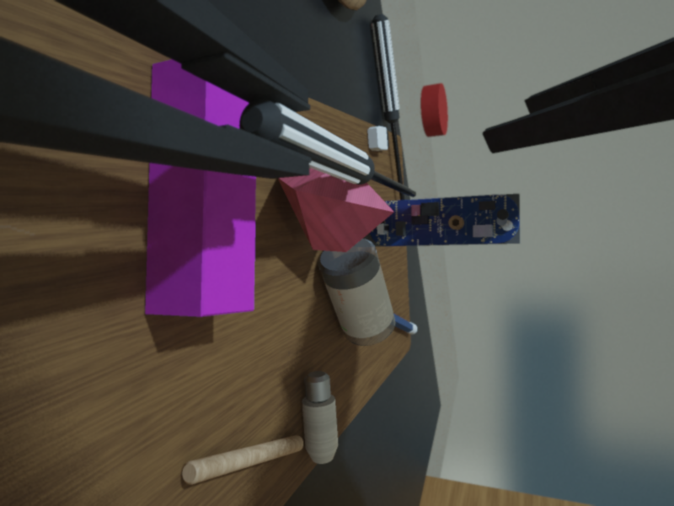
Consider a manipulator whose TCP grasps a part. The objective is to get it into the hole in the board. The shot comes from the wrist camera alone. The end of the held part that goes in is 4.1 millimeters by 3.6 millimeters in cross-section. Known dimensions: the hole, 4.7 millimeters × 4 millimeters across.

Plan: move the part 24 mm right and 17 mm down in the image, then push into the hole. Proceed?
Yes. It's already straight, so go ahead.
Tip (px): (413, 194)
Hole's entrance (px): (455, 222)
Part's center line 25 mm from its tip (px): (401, 188)
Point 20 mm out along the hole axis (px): (449, 220)
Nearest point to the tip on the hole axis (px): (455, 222)
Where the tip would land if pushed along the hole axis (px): (414, 194)
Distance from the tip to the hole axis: 30 mm
